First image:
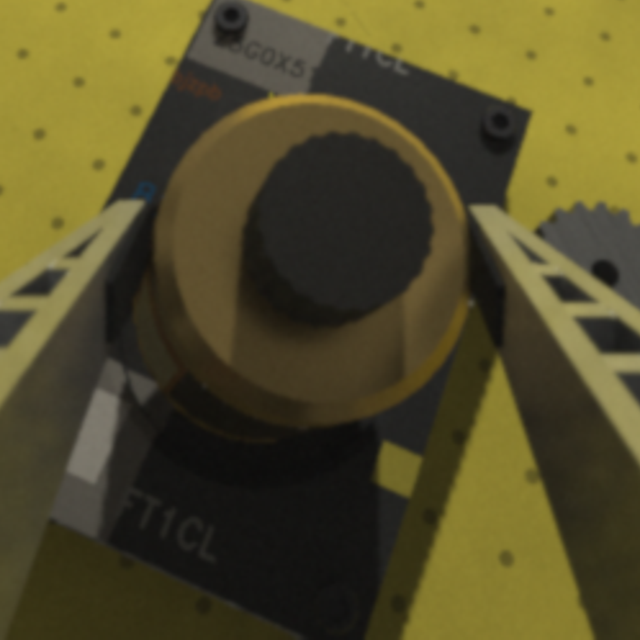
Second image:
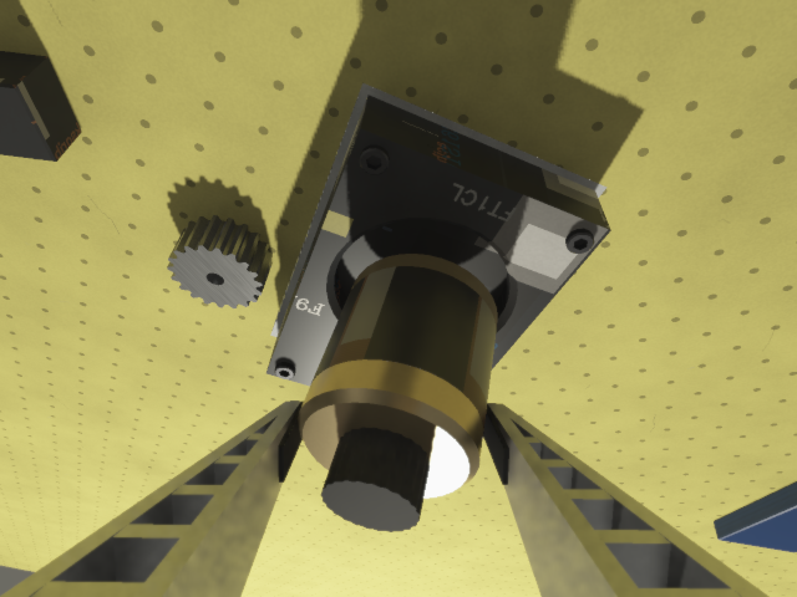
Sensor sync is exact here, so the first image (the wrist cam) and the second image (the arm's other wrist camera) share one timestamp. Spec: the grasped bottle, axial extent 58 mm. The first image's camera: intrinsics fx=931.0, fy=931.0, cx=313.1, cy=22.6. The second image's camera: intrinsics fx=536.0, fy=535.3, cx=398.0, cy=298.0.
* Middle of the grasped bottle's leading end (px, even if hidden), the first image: (258, 308)
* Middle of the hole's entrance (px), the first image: (263, 313)
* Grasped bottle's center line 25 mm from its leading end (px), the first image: (288, 277)
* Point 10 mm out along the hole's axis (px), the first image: (264, 303)
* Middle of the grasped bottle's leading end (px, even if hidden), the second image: (423, 307)
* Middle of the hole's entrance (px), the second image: (420, 296)
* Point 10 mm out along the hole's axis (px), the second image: (420, 321)
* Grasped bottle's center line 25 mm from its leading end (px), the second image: (404, 377)
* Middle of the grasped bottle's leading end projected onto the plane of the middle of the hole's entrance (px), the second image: (424, 297)
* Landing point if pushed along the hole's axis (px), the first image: (258, 312)
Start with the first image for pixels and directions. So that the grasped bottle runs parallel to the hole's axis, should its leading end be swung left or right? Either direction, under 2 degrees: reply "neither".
Right
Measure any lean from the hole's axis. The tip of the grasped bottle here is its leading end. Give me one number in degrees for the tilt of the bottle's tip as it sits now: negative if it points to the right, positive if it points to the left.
+9°
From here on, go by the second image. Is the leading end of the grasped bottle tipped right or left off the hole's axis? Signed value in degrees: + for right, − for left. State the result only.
9
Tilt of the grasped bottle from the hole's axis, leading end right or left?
Right
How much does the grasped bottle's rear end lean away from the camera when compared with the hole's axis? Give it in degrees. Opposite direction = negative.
0
